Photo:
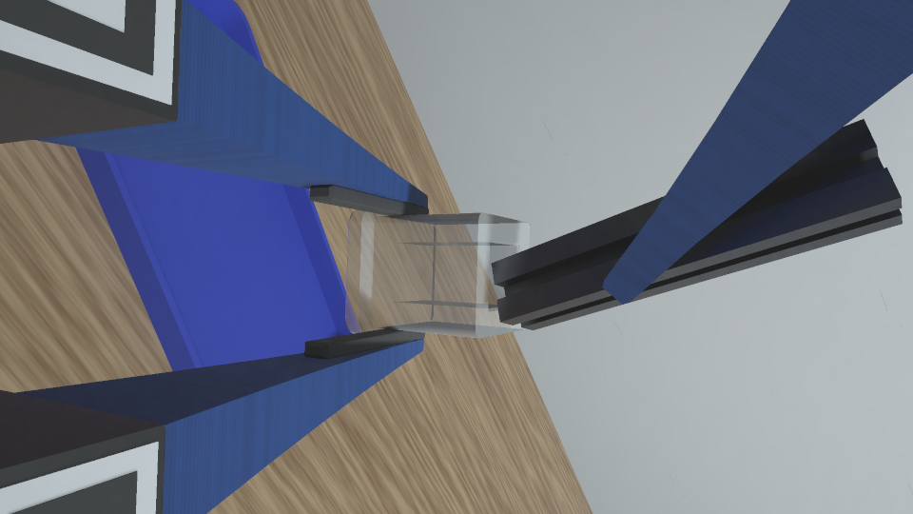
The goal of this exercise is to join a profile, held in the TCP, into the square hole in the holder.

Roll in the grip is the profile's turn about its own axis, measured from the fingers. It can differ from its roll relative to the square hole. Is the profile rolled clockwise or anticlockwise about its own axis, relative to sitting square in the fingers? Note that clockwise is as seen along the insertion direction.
Clockwise
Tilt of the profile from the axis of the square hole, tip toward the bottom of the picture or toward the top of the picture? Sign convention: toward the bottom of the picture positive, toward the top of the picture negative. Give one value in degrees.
19
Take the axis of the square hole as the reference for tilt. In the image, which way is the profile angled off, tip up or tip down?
Tip down
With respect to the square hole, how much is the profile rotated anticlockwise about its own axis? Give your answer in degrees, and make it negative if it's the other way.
-13
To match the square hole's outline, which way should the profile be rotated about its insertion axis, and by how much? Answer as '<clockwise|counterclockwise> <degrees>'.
counterclockwise 13
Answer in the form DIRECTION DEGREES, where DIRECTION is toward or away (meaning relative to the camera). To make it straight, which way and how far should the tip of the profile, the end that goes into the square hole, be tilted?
toward 5
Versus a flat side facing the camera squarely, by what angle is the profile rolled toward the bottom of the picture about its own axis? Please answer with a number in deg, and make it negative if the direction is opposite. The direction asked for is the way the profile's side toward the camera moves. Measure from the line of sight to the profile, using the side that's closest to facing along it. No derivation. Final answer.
-20
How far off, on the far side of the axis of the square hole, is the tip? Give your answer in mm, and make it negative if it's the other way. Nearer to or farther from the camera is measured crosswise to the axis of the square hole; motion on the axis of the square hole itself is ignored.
-2
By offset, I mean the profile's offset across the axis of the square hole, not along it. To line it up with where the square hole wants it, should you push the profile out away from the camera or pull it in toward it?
Push out
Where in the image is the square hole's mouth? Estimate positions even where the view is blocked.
[505, 275]
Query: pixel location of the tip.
[512, 297]
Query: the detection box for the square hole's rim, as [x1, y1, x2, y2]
[489, 242, 519, 308]
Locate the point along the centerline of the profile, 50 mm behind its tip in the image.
[870, 177]
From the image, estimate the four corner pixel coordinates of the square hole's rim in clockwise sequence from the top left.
[491, 242], [519, 245], [517, 305], [489, 308]
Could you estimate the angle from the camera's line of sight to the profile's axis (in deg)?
61°
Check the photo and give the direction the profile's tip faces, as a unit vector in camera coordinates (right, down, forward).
[-0.77, 0.32, 0.55]
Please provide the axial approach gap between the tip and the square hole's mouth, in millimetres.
2 mm
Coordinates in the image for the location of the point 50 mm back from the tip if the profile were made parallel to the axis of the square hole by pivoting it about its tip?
[895, 318]
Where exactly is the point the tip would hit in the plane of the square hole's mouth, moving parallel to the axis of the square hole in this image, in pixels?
[499, 296]
